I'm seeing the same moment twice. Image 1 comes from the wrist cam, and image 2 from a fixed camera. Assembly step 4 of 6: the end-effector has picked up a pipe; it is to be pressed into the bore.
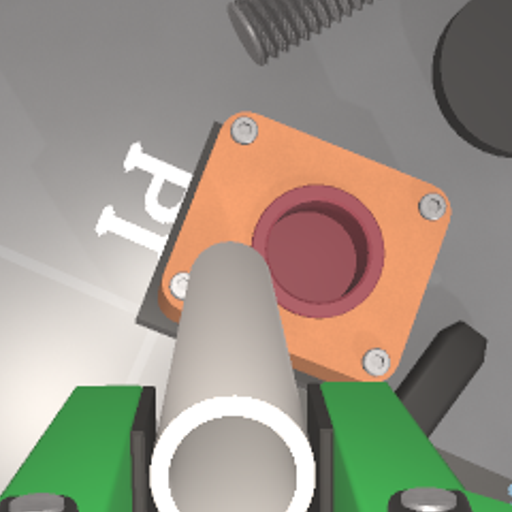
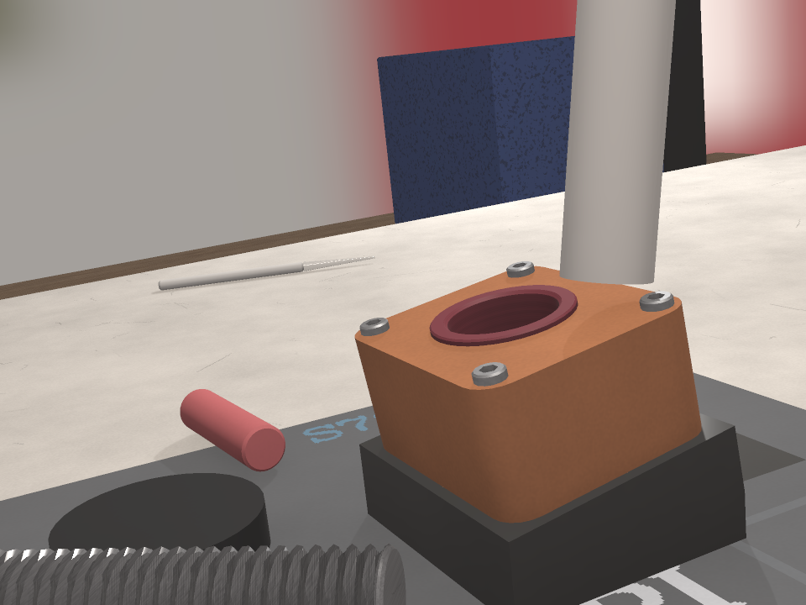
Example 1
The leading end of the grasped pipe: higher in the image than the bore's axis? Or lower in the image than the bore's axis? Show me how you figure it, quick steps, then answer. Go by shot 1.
Tip at x=229, y=282, bore at x=318, y=250
Gap along the axis ≈ 4.6 mm
Pushed straight in, it lands at x=227, y=284
Its miss has a component of 35.8 px down in the image
Scale that way ≈ 4.09 px/mm
Offset = 35.8 / 4.09 = 8.8 mm
=> Lower
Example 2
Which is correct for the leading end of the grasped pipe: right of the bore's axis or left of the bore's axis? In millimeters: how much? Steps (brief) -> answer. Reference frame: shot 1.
Tip at x=229, y=282, bore at x=318, y=250
Gap along the axis ≈ 4.6 mm
Pushed straight in, it lands at x=227, y=284
Its miss has a component of 91.1 px left
Scale that way ≈ 4.09 px/mm
Offset = 91.1 / 4.09 = 22.3 mm
=> Left, 22.3 mm
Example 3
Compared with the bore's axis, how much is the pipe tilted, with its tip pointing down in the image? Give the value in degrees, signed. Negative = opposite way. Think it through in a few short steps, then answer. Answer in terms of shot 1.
Tip at x=229, y=282
50 mm back along its center line: x=230, y=325
If it were straight, that would be at x=256, y=248
The difference has a component of 76.3 px down in the image
At about 5.14 px/mm, that's 76.3 / 5.14 = 14.8 mm
Its back end leans asin(14.8 / 50) = 17° that way, so its tip points up in the image
=> -17
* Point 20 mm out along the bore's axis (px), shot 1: x=334, y=236
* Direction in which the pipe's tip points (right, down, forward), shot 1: [-0.01, -0.18, 0.98]
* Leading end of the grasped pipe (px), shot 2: x=606, y=278
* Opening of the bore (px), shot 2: x=502, y=310
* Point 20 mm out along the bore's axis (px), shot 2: x=483, y=224
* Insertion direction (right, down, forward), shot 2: [0.23, 0.93, 0.29]
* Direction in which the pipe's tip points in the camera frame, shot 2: [-0.04, 0.99, 0.14]
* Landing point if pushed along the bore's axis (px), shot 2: x=610, y=299
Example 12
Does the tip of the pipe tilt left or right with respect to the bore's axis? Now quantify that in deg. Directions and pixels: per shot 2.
Left, 15 degrees
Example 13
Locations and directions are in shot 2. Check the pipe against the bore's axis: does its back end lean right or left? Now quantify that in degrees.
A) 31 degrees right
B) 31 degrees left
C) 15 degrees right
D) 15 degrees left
C
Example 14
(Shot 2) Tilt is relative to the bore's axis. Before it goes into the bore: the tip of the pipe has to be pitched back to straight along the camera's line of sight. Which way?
Away from the lens
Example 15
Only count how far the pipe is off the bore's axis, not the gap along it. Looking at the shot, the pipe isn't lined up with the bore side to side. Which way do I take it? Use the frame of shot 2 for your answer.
Left
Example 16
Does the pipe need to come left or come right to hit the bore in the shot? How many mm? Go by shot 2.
Left, 23.1 mm
